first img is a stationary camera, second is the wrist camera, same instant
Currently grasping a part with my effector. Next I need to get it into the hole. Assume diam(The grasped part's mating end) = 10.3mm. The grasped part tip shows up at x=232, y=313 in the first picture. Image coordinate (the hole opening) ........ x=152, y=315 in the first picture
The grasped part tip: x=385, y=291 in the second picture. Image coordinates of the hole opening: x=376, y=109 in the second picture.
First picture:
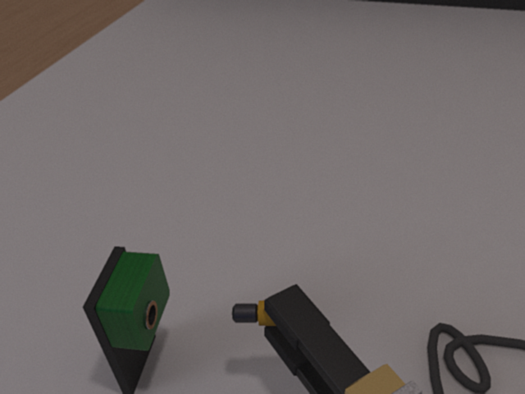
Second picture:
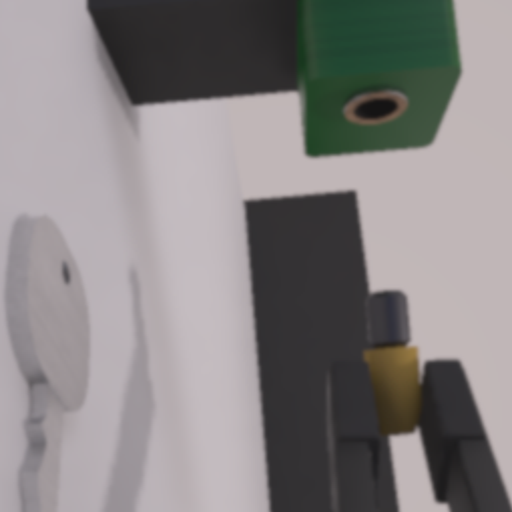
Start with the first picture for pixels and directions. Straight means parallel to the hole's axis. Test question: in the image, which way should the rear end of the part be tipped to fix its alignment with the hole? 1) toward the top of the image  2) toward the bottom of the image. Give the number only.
2
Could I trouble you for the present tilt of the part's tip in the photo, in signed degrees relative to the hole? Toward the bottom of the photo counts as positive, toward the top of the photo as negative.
+5°
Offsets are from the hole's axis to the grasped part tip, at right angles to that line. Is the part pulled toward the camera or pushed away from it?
pushed
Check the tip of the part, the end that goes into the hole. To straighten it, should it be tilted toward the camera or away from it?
Away from it
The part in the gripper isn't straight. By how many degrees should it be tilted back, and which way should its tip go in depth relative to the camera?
4°, tip away from the camera
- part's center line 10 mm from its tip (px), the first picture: x=251, y=313
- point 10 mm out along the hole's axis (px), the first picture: x=169, y=316
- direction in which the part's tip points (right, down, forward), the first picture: [-1.00, 0.03, 0.09]
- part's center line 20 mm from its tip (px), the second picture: x=392, y=373
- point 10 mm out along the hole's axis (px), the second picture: x=380, y=149
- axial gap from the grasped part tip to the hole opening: 43.0 mm
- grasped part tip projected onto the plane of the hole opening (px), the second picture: x=367, y=123
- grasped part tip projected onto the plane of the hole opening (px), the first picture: x=156, y=306
